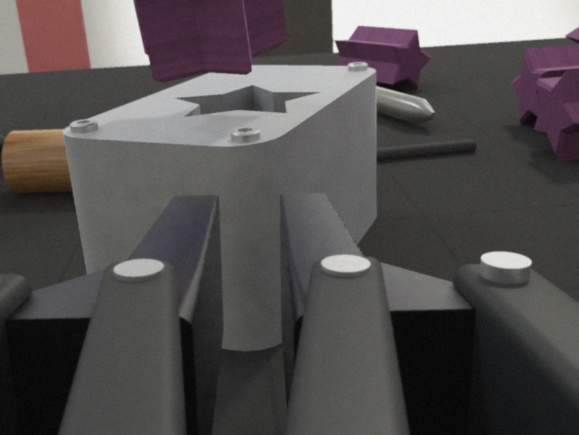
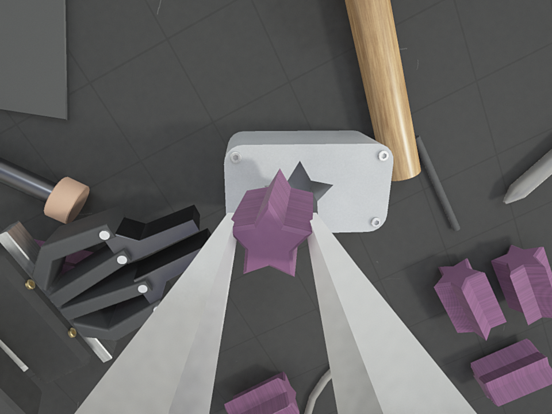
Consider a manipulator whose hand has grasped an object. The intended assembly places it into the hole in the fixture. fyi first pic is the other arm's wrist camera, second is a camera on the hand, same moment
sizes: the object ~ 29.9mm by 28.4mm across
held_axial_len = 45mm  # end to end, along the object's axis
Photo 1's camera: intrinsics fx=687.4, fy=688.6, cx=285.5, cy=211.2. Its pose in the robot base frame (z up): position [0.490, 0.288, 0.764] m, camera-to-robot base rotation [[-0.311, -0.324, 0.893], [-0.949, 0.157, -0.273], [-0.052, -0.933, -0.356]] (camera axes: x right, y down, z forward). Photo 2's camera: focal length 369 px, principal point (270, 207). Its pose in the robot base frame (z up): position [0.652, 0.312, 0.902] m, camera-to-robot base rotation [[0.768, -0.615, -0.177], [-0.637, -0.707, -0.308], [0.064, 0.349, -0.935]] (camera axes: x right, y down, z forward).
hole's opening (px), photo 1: (243, 100)
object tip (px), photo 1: (212, 60)
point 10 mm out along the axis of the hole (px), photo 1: (240, 53)
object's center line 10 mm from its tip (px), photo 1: (204, 10)
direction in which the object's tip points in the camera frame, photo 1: [0.11, 0.86, 0.50]
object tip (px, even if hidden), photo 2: (279, 201)
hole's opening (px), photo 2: (298, 196)
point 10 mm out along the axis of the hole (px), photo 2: (301, 203)
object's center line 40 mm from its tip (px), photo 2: (269, 238)
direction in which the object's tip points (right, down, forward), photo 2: [0.11, -0.35, 0.93]
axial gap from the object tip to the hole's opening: 10.2 mm
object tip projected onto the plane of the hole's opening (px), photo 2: (277, 193)
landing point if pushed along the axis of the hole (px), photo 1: (217, 110)
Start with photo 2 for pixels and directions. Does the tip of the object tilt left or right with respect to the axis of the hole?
right
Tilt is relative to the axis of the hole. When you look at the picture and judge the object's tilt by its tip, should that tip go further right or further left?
The tip should go further left.
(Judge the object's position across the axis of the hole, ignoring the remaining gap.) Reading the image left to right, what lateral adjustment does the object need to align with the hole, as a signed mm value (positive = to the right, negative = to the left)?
+9.1 mm
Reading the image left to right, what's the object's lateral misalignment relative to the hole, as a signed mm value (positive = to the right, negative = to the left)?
-9.1 mm
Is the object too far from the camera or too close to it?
Too close to the camera, by 4.5 mm.
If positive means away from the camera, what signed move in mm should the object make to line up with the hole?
+4.5 mm
